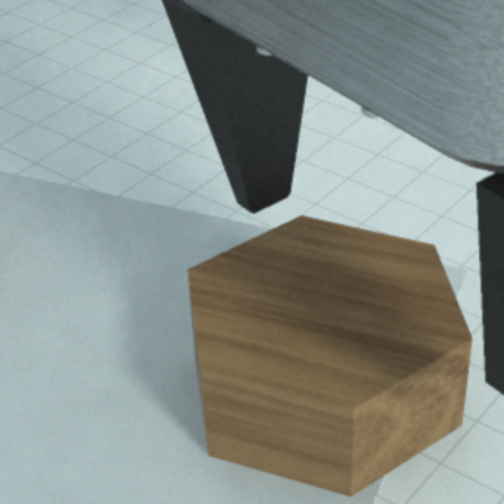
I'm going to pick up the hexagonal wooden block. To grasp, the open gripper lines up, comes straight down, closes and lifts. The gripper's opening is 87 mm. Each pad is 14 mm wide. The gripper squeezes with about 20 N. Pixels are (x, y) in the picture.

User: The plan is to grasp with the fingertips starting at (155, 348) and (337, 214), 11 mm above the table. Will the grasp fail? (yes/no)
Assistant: yes
